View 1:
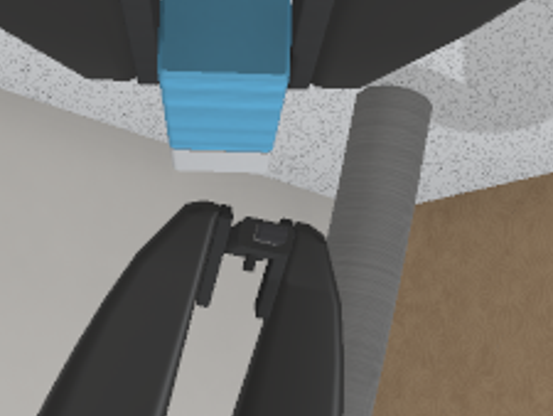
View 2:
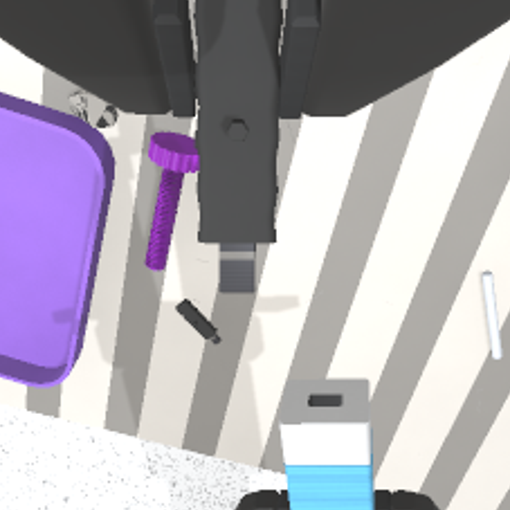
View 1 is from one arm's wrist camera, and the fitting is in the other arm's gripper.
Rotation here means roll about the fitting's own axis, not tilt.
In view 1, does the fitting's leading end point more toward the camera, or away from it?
Toward
